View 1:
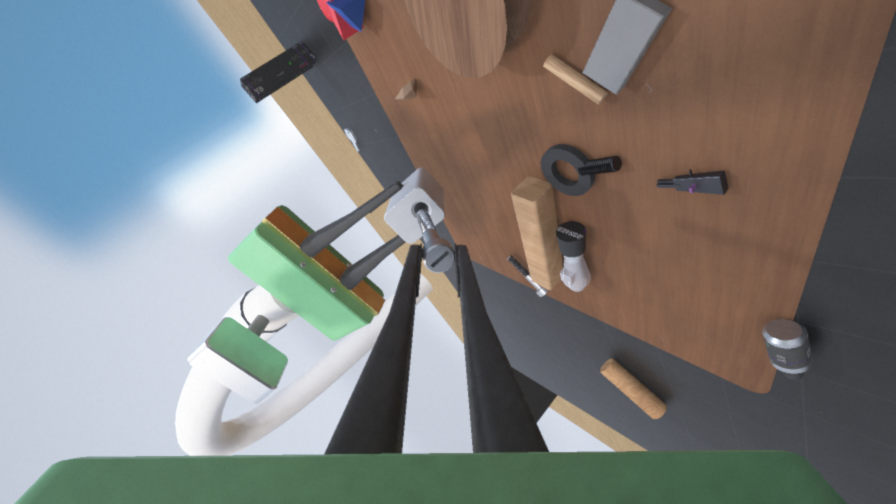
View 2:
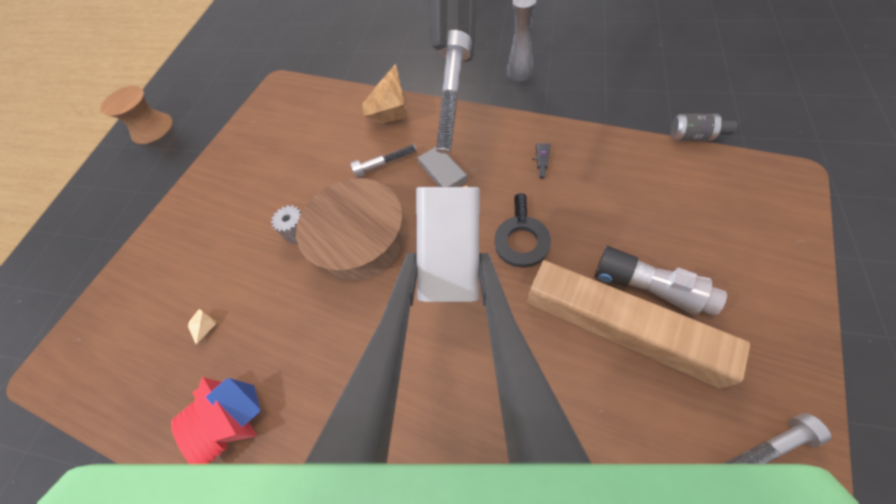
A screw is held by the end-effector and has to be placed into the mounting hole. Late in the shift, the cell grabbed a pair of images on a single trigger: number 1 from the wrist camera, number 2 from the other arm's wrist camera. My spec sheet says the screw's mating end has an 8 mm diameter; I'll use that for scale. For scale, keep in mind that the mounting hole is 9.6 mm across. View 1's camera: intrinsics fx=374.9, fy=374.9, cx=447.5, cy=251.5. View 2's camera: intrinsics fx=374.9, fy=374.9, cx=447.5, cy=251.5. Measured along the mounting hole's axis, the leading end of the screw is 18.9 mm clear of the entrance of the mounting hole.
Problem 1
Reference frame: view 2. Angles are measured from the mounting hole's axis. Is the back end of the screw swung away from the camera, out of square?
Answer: Yes

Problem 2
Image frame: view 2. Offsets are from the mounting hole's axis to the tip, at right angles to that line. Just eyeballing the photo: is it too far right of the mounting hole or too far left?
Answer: It's too far left.

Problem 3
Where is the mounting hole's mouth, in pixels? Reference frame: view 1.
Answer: (421, 210)

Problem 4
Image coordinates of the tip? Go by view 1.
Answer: (422, 215)

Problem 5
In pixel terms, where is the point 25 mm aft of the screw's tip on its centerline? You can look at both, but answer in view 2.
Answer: (449, 101)

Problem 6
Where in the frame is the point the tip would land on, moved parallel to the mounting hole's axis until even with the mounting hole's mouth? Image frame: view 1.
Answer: (423, 204)

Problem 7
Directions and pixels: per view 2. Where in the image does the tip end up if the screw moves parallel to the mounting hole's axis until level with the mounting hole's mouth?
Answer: (443, 190)

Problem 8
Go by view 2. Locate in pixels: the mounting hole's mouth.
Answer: (447, 190)

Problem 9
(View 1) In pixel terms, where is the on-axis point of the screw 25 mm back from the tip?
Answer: (429, 232)

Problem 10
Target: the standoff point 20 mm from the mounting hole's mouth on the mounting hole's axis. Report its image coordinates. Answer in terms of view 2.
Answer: (446, 148)

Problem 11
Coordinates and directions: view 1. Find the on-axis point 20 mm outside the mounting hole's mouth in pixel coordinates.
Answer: (419, 222)

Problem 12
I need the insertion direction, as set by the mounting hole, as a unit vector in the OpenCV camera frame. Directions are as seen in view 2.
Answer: [0.00, 0.99, 0.11]

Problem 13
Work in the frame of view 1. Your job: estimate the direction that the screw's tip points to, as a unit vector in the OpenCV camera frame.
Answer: [-0.20, -0.44, 0.87]

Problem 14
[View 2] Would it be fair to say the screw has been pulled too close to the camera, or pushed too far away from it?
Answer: pushed

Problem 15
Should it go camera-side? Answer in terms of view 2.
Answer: Yes.

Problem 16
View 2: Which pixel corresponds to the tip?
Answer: (443, 151)

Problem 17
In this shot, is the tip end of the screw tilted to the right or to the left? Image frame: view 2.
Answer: It's tilted to the left.
